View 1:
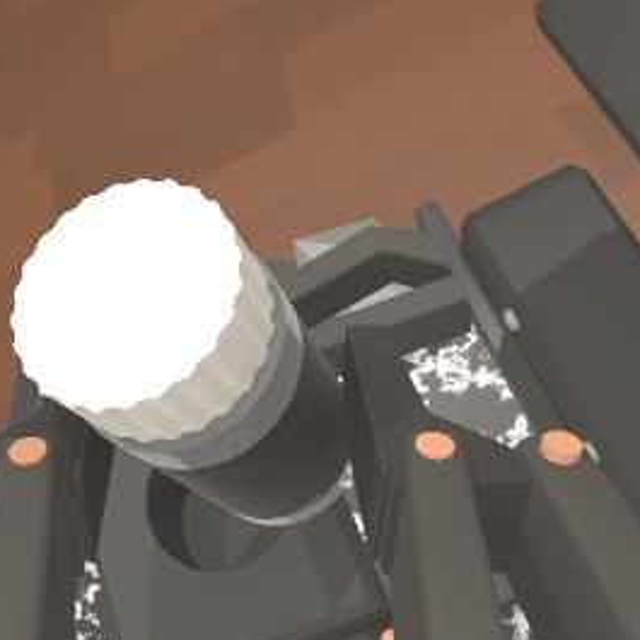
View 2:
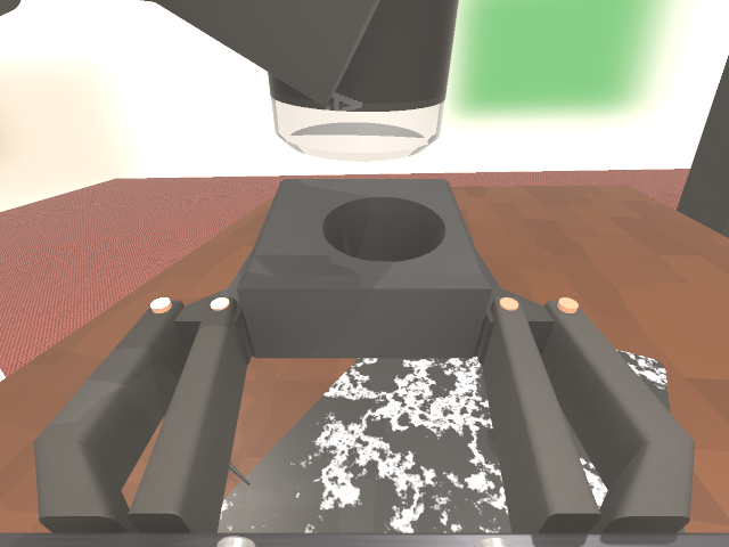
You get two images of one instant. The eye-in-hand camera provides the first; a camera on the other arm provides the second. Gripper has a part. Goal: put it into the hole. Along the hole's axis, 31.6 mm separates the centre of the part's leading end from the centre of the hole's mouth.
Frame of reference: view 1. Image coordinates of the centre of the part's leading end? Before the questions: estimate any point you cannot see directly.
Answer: (281, 444)
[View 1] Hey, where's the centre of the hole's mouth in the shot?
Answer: (217, 493)
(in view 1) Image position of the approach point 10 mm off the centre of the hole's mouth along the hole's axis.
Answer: (204, 483)
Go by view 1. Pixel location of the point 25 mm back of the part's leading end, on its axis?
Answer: (236, 401)
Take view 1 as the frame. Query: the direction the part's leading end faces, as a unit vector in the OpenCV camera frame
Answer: [0.35, 0.34, 0.87]
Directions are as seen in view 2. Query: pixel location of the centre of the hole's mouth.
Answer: (383, 225)
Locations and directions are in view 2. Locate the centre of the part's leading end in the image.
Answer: (357, 138)
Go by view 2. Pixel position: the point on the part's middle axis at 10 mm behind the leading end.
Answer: (358, 79)
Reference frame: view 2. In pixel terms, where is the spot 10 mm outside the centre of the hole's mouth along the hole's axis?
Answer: (384, 193)
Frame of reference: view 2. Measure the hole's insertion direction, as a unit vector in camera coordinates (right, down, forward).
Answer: [0.00, 0.78, 0.63]
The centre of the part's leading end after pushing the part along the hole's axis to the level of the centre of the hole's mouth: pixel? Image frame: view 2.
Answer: (359, 269)
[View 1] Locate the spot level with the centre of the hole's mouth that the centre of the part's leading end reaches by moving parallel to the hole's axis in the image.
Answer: (312, 484)
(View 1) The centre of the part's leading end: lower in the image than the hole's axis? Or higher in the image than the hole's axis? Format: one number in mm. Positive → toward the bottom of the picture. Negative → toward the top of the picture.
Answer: -0.5
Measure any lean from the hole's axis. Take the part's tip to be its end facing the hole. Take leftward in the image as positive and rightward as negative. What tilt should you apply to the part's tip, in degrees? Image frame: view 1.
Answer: 4°
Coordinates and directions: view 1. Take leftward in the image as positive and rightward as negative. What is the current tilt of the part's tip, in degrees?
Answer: -4°
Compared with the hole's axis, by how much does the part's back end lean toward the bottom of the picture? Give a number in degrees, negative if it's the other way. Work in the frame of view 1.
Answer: 0
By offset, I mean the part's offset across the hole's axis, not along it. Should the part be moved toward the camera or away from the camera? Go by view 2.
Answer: away from the camera
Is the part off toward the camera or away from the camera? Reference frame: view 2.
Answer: toward the camera
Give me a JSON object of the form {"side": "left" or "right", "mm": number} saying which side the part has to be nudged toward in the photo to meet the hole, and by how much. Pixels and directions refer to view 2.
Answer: {"side": "right", "mm": 6.2}
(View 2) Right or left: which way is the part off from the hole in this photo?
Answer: It's off to the left.
